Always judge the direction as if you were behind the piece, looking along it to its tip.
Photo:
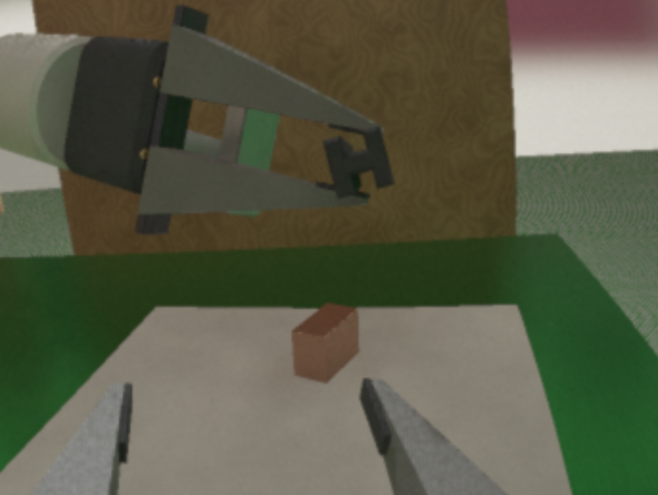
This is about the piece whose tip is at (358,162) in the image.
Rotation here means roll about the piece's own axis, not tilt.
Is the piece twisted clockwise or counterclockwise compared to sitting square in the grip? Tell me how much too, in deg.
27 degrees clockwise
